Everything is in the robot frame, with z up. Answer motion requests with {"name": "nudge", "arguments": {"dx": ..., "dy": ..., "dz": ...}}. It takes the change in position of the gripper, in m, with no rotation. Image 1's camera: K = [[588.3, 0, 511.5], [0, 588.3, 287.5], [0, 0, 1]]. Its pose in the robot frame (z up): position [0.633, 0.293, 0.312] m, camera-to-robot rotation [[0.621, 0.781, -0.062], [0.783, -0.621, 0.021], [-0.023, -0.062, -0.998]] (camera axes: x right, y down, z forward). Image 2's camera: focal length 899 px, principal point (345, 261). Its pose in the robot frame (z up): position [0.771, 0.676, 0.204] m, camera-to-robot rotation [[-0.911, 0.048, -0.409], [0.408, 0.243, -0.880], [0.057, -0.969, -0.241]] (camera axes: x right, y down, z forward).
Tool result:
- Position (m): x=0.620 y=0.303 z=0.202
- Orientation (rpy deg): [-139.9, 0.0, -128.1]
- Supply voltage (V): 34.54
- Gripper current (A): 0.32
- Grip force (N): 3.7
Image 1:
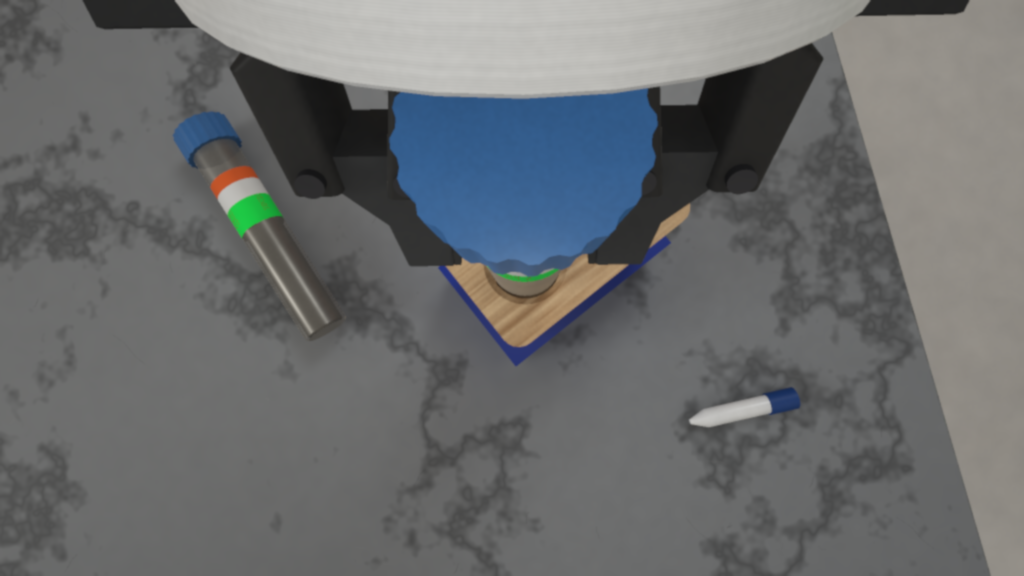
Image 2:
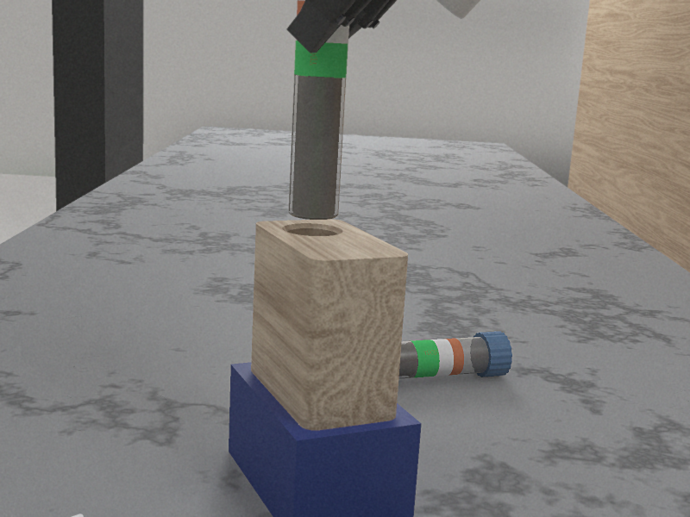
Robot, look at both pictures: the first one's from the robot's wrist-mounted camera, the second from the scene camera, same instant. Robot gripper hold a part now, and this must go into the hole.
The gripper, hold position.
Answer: {"name": "nudge", "arguments": {"dx": 0.000, "dy": 0.000, "dz": 0.000}}
